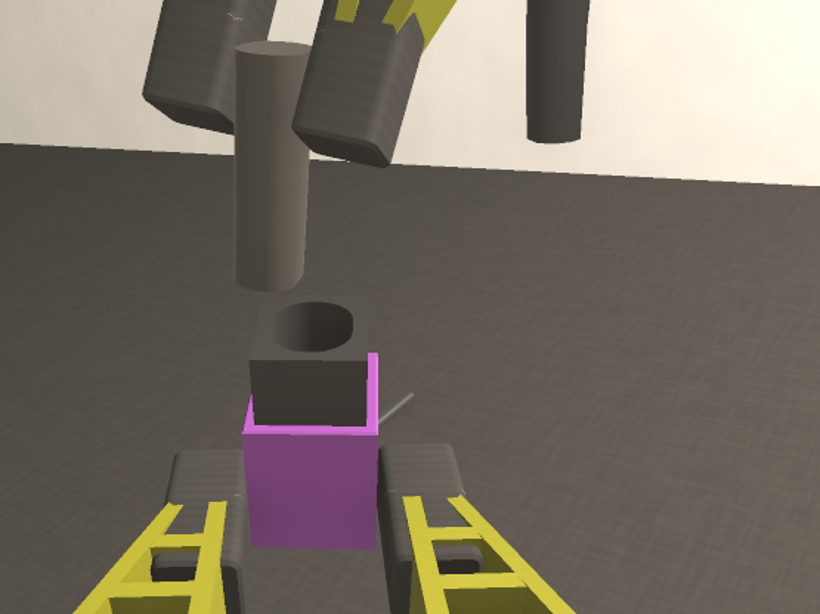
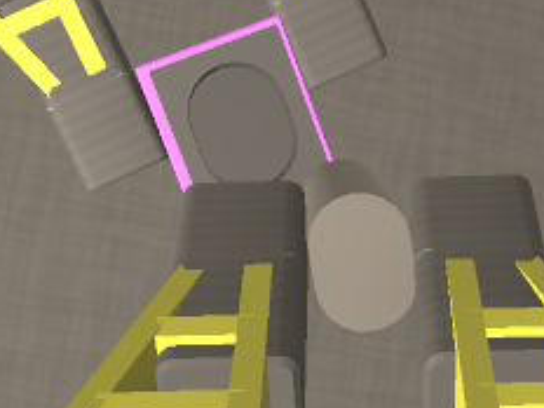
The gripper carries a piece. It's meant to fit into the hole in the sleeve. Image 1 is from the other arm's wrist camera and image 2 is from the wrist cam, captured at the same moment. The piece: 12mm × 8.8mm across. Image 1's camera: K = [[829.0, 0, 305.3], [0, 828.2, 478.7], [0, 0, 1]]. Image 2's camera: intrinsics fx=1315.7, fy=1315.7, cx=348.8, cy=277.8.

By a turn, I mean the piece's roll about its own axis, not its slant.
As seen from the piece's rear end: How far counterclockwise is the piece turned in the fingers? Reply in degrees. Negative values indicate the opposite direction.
8
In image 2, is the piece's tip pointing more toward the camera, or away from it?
away
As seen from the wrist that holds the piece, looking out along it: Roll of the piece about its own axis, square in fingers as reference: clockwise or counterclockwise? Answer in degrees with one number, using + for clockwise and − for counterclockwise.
-8
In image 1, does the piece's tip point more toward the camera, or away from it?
away
